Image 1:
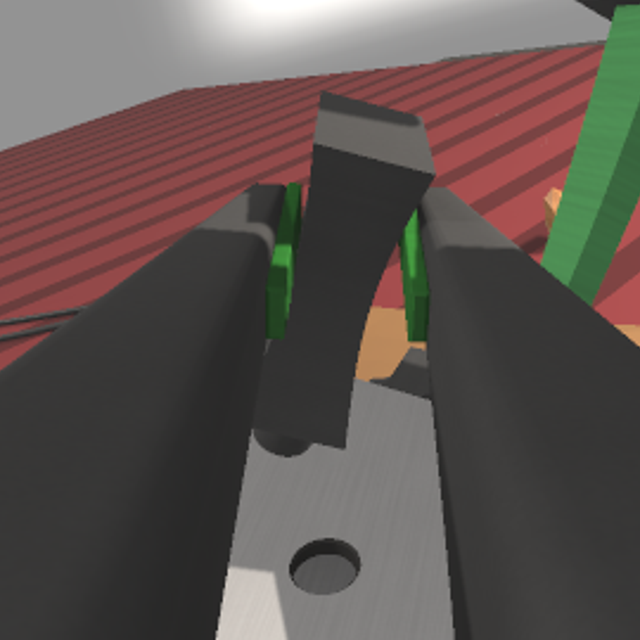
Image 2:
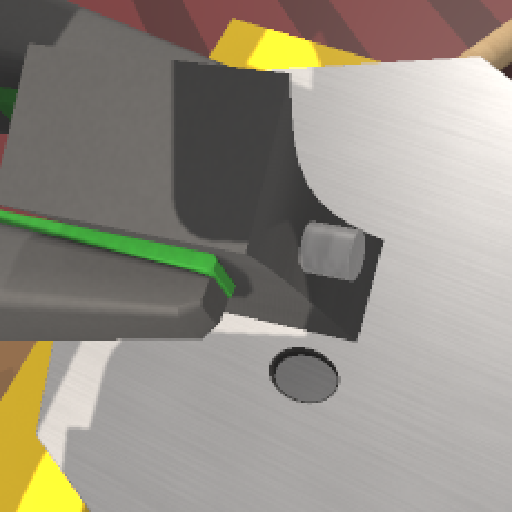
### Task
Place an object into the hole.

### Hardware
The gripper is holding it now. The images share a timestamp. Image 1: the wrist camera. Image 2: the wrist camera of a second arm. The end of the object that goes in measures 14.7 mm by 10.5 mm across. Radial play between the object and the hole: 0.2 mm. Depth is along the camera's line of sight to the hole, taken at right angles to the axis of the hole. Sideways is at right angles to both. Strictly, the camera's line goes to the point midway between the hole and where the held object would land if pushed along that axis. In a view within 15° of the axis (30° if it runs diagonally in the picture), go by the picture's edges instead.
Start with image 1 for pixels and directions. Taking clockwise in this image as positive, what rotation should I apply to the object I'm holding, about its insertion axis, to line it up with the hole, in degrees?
+9.3°
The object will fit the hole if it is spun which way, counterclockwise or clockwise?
clockwise
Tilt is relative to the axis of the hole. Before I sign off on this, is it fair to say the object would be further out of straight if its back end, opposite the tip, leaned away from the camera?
No
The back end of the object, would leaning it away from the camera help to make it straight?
Yes
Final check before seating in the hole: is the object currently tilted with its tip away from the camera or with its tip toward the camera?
It is tilted with its tip 2.8° away from the camera.
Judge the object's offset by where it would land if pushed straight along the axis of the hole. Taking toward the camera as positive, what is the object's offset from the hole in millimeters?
-3 mm
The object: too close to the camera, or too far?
Too far
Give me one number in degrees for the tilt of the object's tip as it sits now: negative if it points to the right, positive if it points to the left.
+13.8°
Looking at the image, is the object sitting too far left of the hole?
Yes
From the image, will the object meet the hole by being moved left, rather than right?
No
